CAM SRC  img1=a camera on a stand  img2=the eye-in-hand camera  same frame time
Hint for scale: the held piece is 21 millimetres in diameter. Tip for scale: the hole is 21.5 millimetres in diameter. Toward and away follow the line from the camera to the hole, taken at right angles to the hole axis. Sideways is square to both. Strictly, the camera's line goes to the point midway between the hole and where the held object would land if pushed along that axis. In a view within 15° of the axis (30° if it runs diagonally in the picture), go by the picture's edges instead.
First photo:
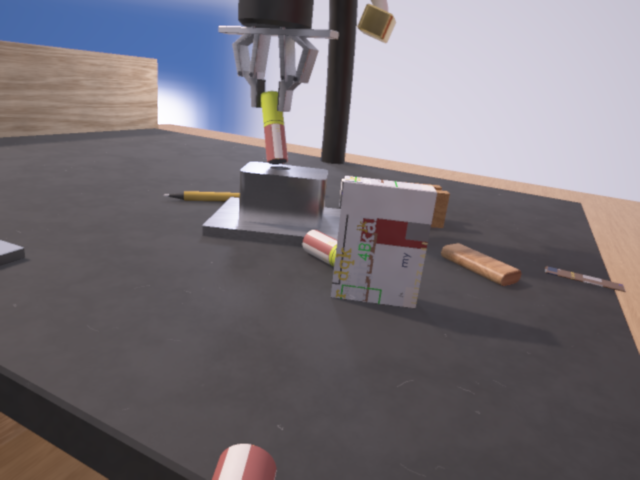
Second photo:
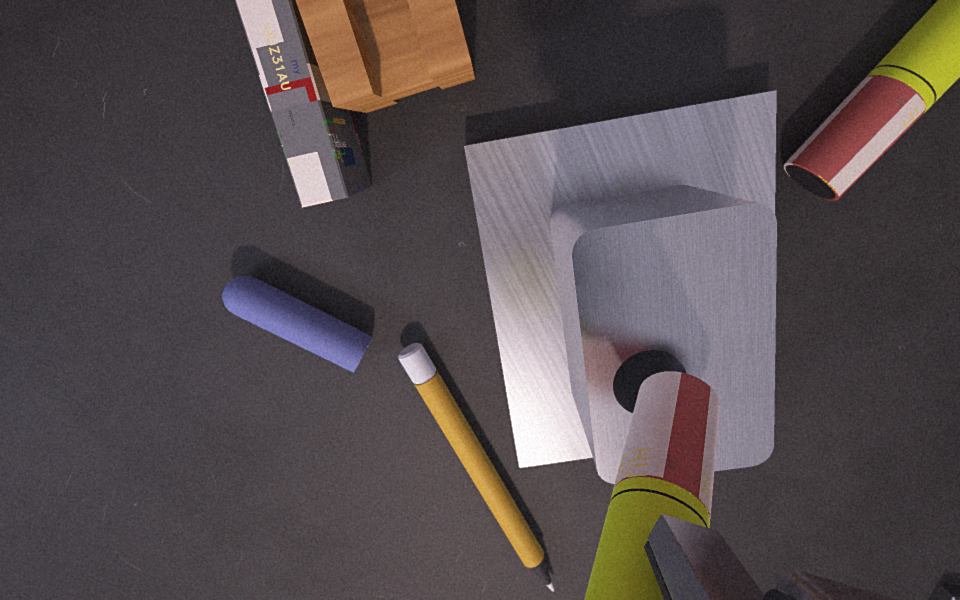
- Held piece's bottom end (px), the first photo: (277, 161)
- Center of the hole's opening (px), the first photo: (280, 167)
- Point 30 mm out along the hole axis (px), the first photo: (282, 137)
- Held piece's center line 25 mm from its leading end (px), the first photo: (275, 137)
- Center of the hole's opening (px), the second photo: (649, 383)
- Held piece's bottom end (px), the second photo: (678, 399)
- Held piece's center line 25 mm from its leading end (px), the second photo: (665, 471)
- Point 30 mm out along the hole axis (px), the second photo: (690, 445)
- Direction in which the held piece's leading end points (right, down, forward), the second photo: [0.41, -0.54, 0.73]
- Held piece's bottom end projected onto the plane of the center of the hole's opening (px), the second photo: (669, 387)
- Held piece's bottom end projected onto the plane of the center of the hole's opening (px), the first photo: (277, 168)
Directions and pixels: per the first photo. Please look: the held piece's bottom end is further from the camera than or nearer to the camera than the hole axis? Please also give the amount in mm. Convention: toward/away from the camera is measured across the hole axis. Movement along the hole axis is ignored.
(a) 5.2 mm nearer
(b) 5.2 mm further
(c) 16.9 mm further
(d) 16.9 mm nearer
a
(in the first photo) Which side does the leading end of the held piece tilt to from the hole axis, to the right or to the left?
Right
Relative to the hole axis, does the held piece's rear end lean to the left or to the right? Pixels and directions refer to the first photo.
Left
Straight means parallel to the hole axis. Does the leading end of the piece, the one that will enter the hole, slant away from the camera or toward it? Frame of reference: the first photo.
toward
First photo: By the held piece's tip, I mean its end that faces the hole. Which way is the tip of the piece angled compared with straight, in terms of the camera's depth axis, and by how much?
Toward the camera, 29°
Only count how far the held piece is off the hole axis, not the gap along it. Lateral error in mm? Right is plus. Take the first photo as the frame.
-2.8 mm
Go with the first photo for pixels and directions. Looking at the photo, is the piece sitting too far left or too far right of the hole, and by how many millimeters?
Too far left, 2.8 mm
